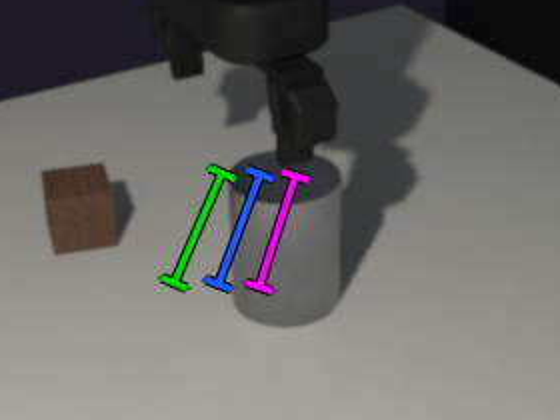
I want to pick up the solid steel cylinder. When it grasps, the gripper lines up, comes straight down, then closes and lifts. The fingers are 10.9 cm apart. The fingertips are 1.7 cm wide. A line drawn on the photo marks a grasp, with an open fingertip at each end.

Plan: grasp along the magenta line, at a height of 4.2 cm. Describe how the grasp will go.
It's held firmly, and lifts cleanly.
